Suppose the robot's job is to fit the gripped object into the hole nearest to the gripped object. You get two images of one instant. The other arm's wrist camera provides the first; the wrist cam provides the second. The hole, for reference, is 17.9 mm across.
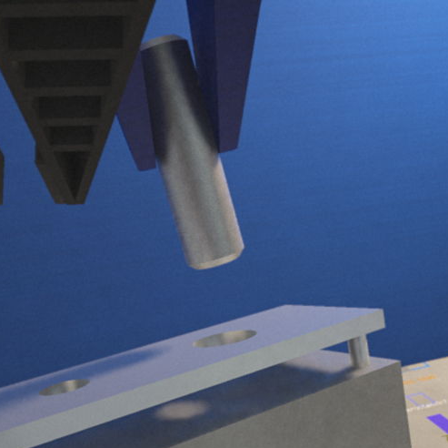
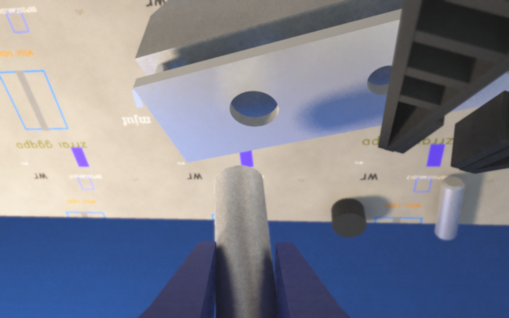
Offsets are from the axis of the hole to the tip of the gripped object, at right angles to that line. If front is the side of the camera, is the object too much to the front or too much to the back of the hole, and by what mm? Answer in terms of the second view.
Too much to the back, 15.2 mm.

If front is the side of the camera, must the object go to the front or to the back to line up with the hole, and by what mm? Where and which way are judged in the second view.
To the front, 15.2 mm.

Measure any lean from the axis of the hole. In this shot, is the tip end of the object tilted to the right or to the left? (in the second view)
It's tilted to the left.

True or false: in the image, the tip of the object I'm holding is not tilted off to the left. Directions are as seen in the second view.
False

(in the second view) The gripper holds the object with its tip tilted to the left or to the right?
The tip is tilted to the left.

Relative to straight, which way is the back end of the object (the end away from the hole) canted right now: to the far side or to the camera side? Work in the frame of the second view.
Camera side

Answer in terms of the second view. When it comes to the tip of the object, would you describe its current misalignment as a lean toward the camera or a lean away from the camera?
Away

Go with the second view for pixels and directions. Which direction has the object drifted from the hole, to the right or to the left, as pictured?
It has drifted to the left.

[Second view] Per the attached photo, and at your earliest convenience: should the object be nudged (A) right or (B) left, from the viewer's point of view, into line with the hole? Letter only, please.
A

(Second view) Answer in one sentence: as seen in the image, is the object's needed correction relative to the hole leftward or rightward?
Its needed correction is rightward.
